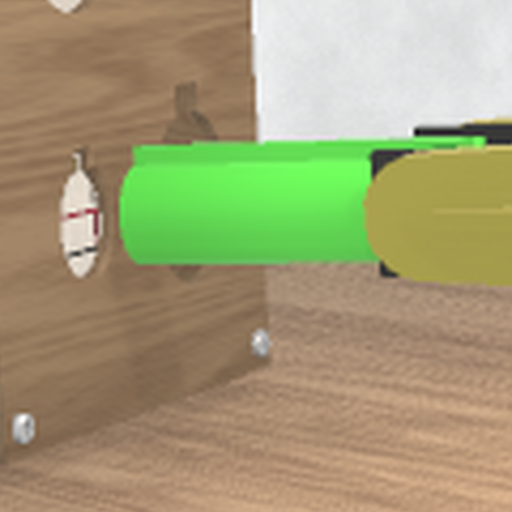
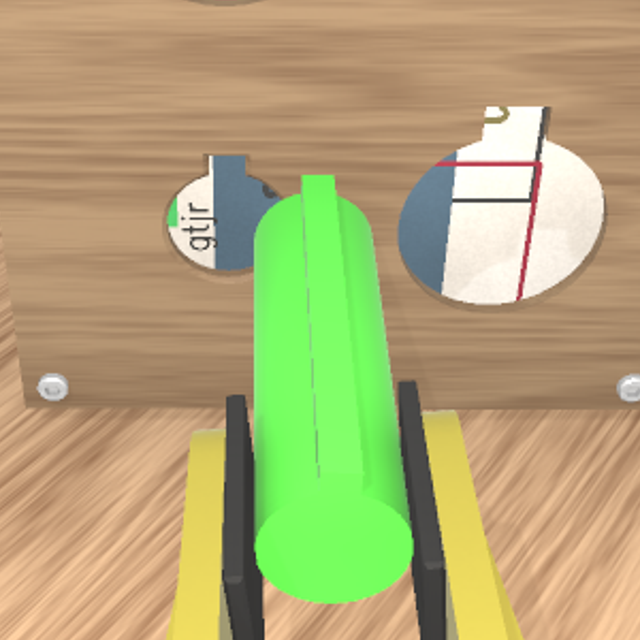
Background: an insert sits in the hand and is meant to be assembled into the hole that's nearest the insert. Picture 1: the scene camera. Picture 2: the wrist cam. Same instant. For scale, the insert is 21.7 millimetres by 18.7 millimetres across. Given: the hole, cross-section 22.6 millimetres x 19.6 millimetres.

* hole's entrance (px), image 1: (88, 223)
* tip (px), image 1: (142, 213)
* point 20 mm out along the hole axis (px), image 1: (187, 221)
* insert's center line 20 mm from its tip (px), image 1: (241, 212)
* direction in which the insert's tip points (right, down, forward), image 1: [-0.89, -0.04, 0.46]
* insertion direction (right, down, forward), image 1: [-0.89, -0.04, 0.46]
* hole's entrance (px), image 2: (227, 229)
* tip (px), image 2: (313, 243)
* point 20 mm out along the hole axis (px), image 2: (225, 301)
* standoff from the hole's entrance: 4.3 mm
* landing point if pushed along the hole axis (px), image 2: (312, 228)
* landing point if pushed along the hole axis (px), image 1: (121, 214)

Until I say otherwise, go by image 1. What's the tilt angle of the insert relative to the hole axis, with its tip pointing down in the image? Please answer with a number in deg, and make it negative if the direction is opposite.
0

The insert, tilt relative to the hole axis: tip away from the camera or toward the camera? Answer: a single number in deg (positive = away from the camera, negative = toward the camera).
0

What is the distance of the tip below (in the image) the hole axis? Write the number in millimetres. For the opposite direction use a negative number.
-1.5

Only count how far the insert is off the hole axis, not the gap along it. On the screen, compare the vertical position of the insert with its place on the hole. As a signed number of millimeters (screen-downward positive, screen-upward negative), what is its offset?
-1.5 mm

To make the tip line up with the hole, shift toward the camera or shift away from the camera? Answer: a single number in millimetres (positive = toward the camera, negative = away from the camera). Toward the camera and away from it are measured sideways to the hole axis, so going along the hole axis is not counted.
13.4

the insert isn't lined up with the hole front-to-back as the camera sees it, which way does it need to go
forward, toward the camera

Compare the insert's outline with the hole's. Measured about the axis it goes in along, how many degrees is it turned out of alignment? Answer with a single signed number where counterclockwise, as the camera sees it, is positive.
-2 degrees
